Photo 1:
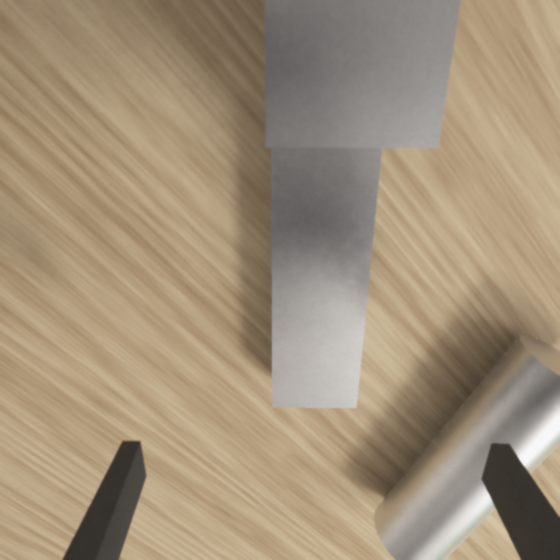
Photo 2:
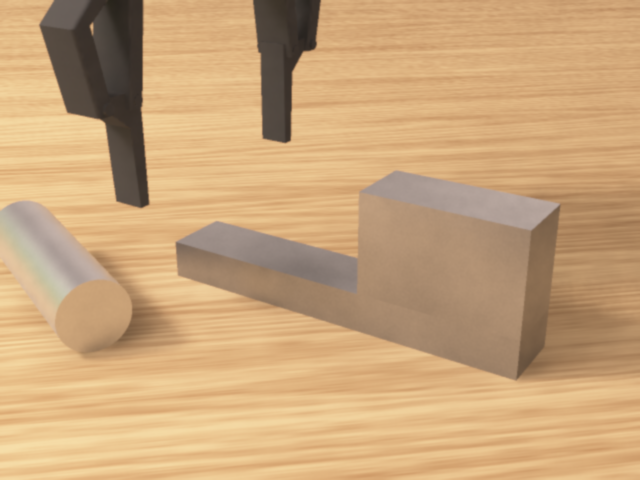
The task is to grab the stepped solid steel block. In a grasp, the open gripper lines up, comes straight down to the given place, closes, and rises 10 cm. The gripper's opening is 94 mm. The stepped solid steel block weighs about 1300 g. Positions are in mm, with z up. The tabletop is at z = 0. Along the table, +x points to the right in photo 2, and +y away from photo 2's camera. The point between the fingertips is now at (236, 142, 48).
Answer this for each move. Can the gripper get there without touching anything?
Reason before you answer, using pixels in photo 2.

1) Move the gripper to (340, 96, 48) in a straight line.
Path of the gripper's tip: (211, 168) to (461, 207)
Height above the table: 48 mm to 48 mm
Nothing is in the way.
Answer: Yes
